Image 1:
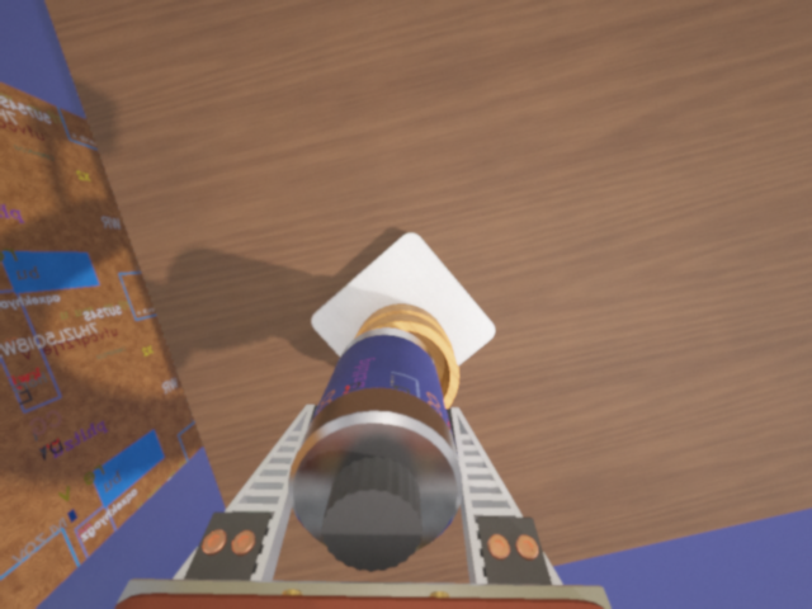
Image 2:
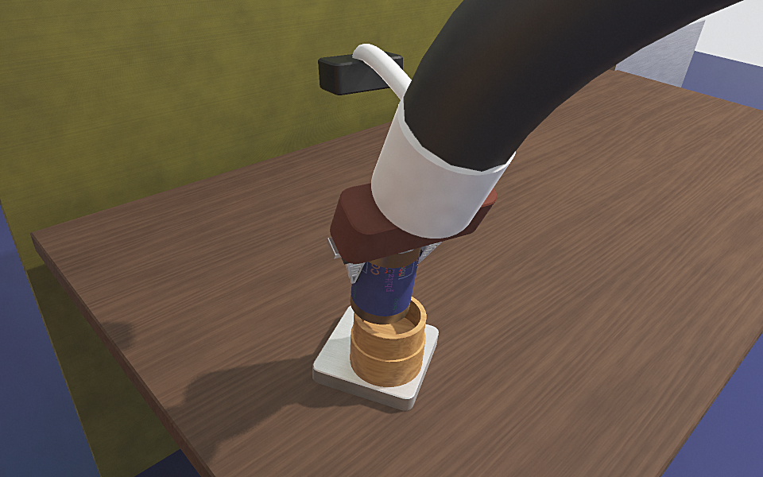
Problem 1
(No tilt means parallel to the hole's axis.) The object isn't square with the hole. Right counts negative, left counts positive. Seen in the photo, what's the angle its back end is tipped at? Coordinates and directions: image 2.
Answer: -3°
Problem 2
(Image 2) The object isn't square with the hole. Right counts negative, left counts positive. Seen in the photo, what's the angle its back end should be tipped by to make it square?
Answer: 3°
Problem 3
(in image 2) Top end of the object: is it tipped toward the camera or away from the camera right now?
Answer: toward
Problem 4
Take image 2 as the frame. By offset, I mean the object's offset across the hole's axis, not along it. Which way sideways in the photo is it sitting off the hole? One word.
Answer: left
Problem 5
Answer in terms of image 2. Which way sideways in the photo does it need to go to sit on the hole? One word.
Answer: right
